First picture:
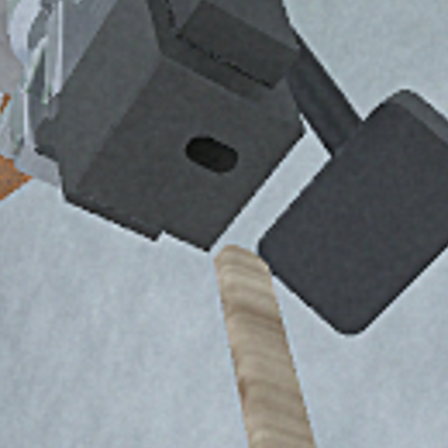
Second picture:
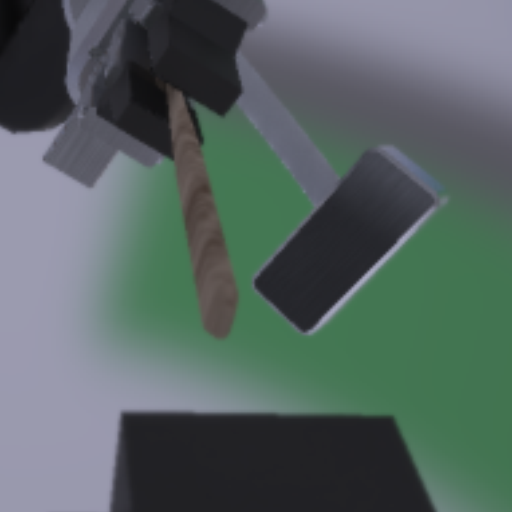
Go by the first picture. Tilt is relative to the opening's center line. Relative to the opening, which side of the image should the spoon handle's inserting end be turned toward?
Left

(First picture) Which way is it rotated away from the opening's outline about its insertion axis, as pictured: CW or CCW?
CCW

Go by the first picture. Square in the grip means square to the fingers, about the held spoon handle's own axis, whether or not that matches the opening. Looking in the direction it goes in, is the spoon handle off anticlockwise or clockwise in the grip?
clockwise

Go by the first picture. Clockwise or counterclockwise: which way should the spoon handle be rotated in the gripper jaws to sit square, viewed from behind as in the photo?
Counterclockwise

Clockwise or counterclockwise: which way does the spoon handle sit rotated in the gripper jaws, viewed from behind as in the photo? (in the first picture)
Clockwise

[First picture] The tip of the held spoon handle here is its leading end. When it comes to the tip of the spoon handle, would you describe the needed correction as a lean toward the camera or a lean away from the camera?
Toward

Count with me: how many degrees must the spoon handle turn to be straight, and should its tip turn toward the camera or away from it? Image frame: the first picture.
8 degrees, toward the camera.

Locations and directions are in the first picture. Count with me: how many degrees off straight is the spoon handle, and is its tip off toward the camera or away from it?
8 degrees, away from the camera.
